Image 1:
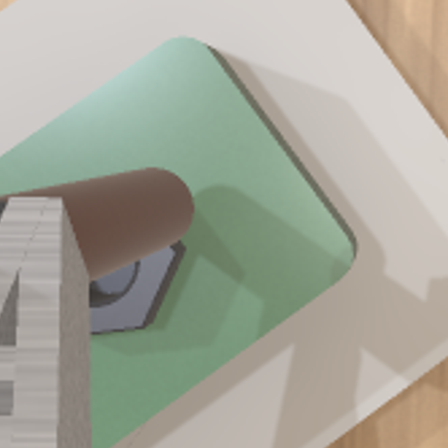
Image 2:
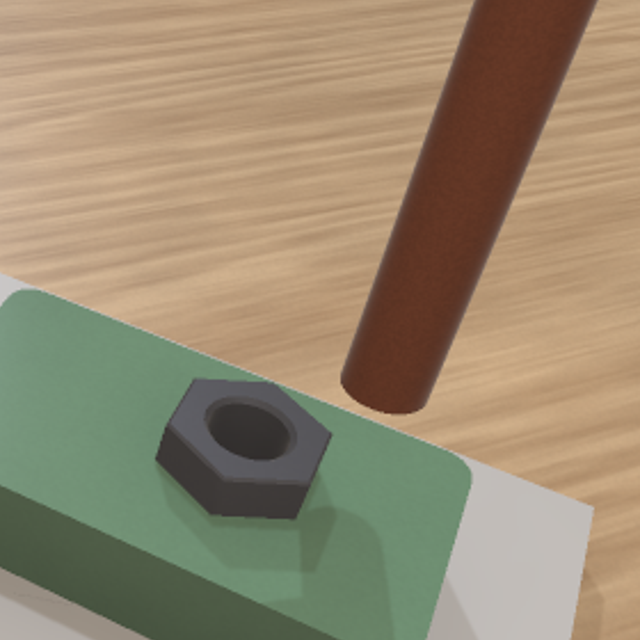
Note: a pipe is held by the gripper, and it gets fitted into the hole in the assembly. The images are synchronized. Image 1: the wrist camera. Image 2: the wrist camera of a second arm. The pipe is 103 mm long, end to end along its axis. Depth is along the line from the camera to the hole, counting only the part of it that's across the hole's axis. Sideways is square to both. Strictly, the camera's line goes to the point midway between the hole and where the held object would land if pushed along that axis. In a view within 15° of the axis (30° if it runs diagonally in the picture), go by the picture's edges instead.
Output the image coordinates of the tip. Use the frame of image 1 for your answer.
(152, 208)

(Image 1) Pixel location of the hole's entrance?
(92, 262)

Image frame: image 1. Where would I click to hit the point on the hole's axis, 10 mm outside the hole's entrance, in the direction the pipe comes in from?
(74, 268)

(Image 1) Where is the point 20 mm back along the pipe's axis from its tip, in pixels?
(110, 221)

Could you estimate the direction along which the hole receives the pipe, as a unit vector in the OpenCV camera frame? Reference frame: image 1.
[-0.12, 0.02, 0.99]

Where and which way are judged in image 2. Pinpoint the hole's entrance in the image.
(250, 427)

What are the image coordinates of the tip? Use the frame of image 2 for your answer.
(384, 386)

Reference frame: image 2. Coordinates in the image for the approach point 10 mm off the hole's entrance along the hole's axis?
(272, 369)

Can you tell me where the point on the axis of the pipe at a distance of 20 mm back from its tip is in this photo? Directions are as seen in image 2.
(438, 246)

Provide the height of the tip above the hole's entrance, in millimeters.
13.5

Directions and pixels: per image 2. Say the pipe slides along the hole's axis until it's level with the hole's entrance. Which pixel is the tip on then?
(346, 465)

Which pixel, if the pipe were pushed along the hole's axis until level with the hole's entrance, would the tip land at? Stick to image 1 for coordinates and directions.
(170, 204)

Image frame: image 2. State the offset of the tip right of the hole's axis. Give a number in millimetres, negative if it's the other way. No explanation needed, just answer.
12.6

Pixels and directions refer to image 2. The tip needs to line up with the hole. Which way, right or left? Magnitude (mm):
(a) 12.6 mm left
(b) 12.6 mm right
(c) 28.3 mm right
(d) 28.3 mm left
a

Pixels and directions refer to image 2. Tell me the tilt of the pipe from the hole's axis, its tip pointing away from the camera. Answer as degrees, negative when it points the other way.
-0.1

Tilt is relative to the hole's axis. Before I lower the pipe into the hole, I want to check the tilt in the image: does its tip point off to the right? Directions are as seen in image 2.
Yes
